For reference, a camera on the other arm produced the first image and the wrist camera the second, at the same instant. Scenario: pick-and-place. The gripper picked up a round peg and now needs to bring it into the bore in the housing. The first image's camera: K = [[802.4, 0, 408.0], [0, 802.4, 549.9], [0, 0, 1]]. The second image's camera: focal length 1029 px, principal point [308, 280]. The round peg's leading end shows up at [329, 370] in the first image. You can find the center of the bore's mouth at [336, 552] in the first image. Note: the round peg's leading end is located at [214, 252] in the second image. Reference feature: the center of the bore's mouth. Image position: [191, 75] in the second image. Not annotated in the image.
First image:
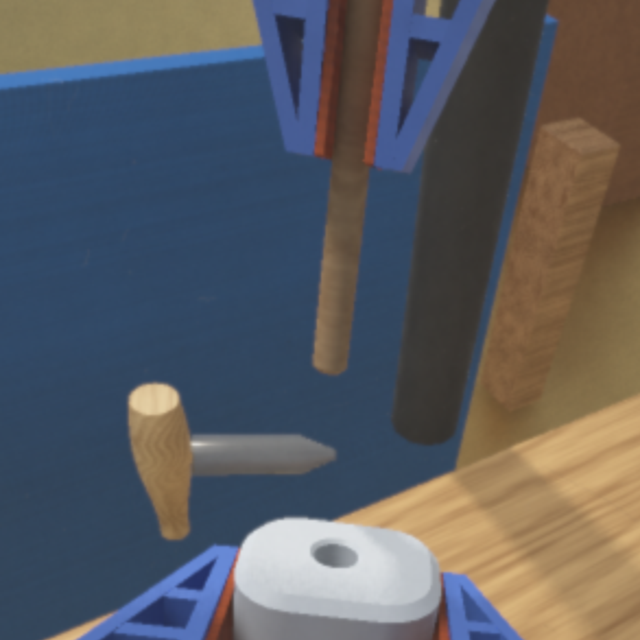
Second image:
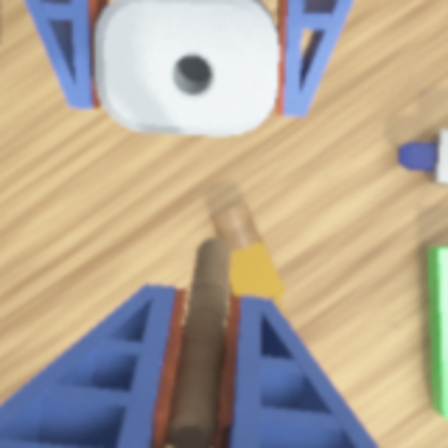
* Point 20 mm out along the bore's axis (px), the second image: [181, 101]
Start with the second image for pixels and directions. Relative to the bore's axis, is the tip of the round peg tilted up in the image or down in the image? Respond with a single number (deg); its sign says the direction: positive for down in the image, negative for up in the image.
-3.0
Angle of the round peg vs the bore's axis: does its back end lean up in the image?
No
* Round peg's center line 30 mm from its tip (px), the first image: [356, 110]
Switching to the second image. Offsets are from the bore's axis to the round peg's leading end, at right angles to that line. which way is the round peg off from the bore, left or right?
right
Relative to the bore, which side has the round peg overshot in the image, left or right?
Right
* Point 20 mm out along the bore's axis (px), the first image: [354, 397]
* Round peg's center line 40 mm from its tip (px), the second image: [193, 414]
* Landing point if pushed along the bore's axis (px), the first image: [319, 472]
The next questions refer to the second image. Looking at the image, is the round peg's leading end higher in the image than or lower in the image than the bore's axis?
Lower
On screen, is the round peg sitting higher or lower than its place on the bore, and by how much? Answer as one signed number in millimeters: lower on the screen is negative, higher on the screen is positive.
-19.8 mm
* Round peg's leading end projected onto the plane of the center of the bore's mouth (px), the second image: [218, 218]
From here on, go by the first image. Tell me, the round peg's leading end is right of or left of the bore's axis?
Left
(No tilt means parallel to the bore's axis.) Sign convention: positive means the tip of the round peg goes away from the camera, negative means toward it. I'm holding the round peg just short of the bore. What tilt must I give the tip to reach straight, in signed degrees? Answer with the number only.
3.0
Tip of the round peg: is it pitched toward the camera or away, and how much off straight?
Toward, 3.0°
